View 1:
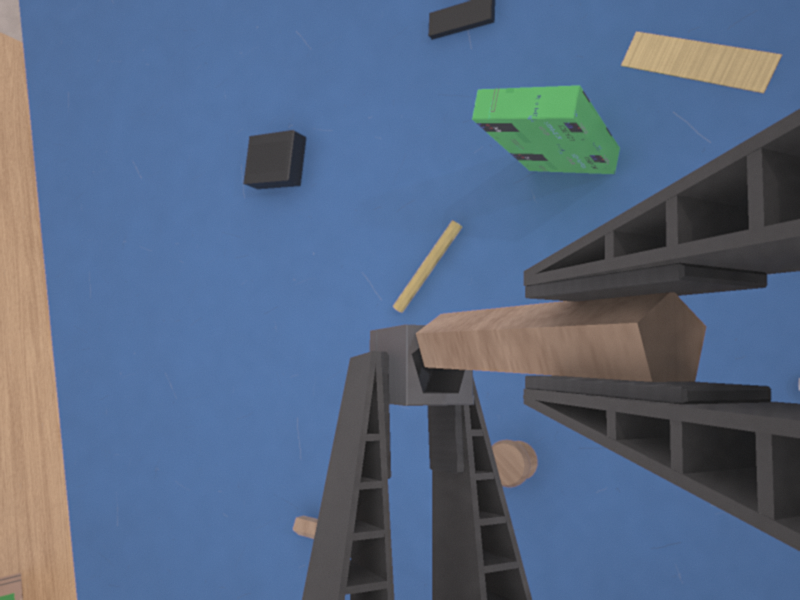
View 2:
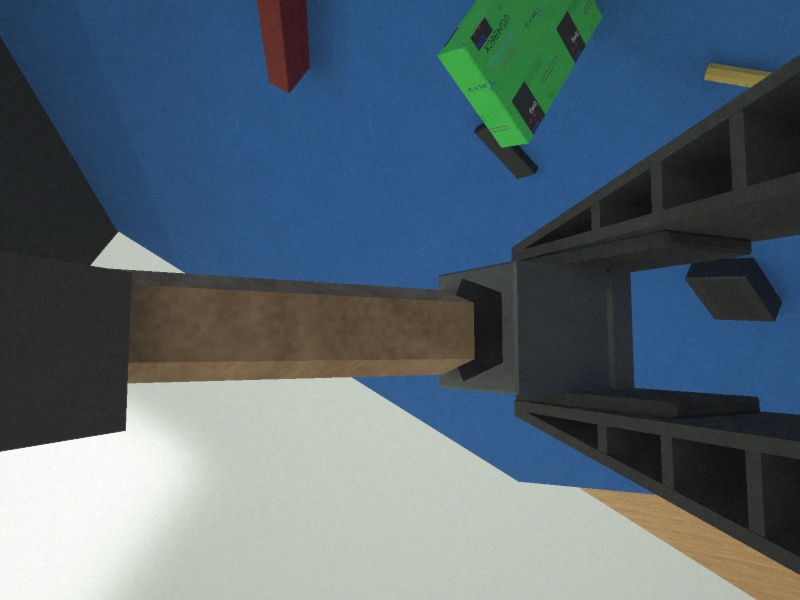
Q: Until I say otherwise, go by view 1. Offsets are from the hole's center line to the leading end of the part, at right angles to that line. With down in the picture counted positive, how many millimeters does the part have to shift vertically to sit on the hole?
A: 6 mm

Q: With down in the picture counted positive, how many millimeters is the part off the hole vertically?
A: -6 mm

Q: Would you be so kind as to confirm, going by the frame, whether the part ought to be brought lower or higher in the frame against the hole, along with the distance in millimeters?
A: Lower, 6 mm

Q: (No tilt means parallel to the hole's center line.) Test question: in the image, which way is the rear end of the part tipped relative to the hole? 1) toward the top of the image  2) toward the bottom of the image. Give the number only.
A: 2
